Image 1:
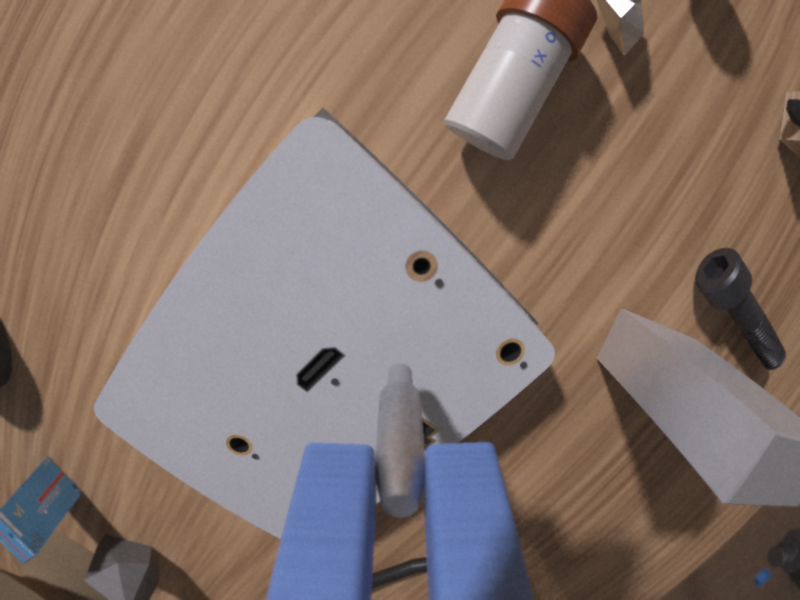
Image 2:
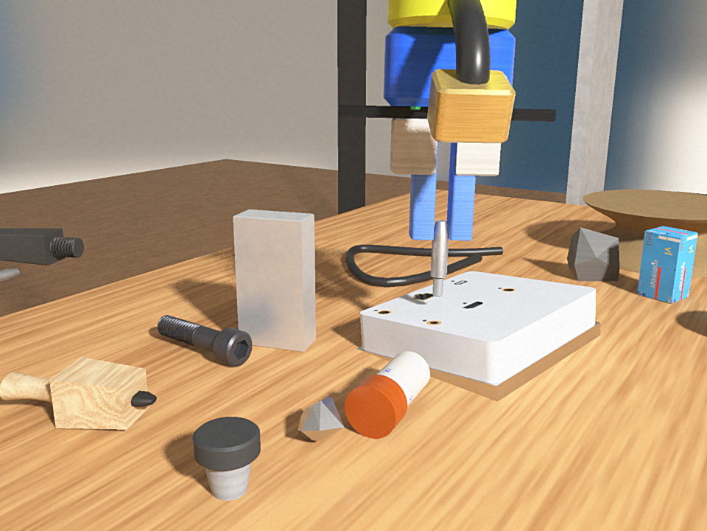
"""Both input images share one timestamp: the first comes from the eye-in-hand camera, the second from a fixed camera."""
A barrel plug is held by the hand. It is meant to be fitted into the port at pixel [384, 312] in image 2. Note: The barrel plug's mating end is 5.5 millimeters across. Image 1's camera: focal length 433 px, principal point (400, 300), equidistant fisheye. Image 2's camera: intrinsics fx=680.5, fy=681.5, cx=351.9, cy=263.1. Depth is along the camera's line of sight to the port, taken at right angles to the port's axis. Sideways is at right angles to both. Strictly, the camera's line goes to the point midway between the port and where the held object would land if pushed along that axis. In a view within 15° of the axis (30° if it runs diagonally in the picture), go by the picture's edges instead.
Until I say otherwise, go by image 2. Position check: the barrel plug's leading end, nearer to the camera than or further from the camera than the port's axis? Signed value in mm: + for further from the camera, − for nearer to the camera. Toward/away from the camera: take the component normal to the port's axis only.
2.3

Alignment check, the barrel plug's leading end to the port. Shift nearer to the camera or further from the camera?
Nearer

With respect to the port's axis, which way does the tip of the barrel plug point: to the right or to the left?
Left

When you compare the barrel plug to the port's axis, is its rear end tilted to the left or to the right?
Right

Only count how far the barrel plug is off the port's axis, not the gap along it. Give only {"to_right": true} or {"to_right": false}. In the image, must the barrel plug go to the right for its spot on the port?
{"to_right": false}

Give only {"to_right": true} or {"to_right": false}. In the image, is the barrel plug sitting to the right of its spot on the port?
{"to_right": true}
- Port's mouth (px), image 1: (510, 352)
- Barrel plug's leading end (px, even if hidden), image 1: (400, 371)
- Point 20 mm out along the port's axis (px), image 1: (537, 395)
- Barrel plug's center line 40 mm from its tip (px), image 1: (400, 503)
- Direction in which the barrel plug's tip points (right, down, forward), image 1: [0.00, -0.37, 0.93]
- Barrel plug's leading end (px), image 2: (437, 295)
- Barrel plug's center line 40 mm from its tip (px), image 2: (441, 222)
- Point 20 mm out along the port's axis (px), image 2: (382, 276)
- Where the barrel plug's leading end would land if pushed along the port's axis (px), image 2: (437, 309)
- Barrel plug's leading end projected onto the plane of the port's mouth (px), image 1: (397, 356)
